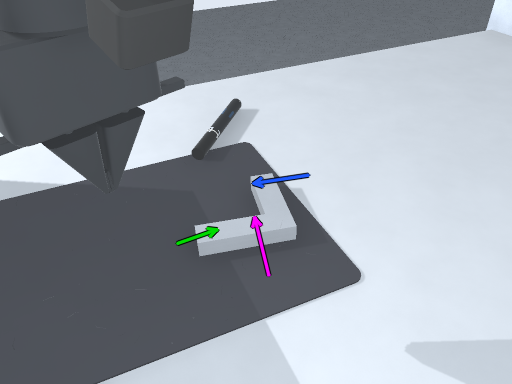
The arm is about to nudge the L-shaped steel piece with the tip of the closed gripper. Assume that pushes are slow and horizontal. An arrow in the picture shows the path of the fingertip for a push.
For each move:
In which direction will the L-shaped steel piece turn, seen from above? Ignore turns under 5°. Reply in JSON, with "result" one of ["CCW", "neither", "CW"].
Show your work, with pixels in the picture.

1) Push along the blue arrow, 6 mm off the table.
Center of mass: (255, 217)
Path: (308, 175) to (253, 183)
Looking along the push, its line passes 57 mm right of the center of mass.
Pushing on the right turns it counterclockwise.
Answer: {"result": "CCW"}
